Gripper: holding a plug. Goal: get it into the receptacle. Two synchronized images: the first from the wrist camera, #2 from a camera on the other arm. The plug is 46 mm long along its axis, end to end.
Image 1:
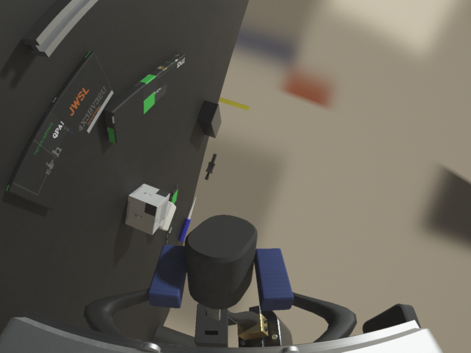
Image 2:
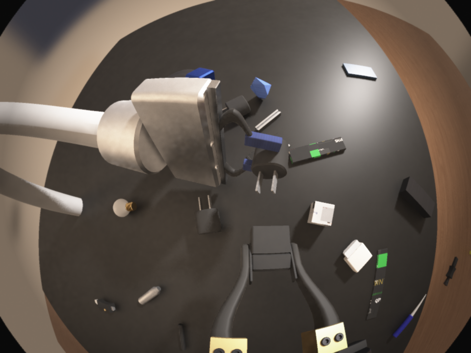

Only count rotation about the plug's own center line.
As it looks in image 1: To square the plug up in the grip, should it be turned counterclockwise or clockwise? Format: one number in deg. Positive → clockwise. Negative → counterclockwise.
-28
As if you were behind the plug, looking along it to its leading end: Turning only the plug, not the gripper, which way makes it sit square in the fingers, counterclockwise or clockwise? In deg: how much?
counterclockwise, 28°
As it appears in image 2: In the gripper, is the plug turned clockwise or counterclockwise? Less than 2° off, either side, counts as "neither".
counterclockwise
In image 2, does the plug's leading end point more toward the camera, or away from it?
toward
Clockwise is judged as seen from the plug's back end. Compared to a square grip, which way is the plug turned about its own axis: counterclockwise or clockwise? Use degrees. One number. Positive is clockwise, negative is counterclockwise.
28
